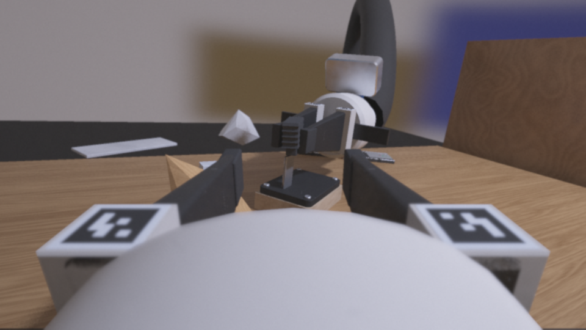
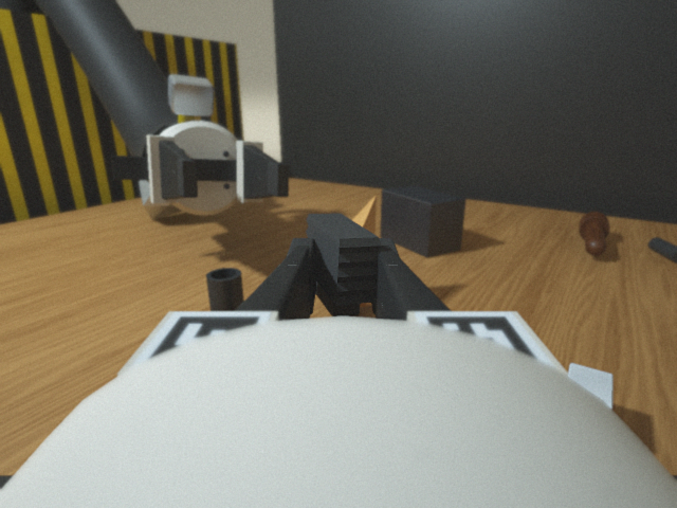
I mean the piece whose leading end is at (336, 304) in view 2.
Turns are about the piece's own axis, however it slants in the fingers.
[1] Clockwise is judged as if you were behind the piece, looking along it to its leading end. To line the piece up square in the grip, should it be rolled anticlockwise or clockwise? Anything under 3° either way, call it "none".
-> clockwise

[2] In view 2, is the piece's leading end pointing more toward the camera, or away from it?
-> away

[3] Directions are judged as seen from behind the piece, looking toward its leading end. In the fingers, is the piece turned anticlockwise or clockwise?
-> anticlockwise

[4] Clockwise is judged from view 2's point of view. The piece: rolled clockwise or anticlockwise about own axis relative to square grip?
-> anticlockwise
